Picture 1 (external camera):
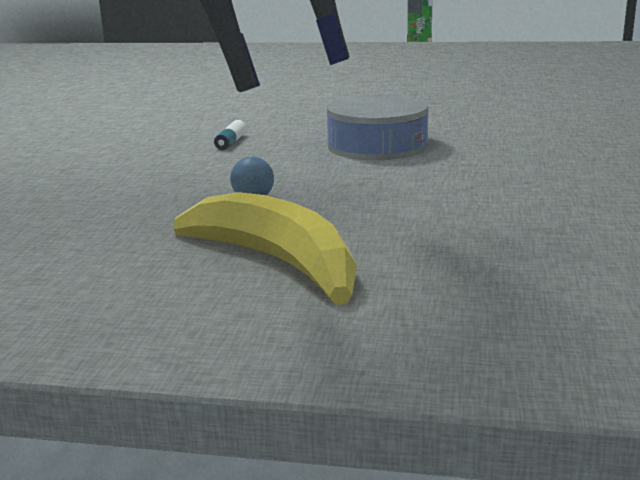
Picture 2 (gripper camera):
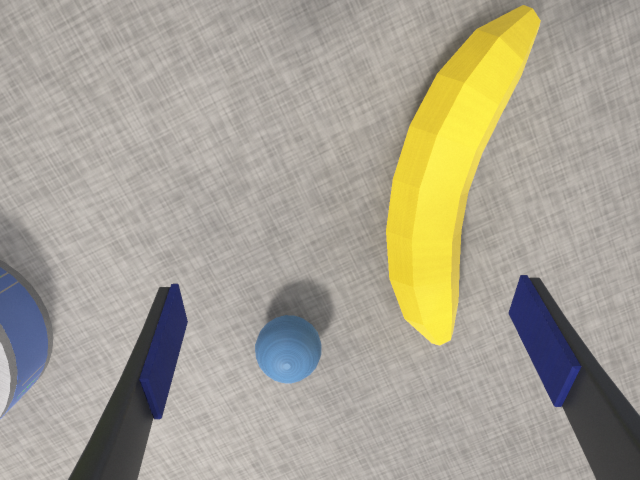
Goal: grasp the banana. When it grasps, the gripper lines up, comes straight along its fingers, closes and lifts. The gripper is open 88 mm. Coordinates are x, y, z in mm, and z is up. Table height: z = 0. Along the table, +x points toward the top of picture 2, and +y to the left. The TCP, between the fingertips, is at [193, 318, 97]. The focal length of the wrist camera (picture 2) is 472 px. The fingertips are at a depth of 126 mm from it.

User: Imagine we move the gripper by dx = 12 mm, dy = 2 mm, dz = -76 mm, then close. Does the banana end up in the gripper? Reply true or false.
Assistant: false

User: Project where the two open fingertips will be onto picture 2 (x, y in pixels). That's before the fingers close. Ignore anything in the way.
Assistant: [221, 199] and [434, 195]
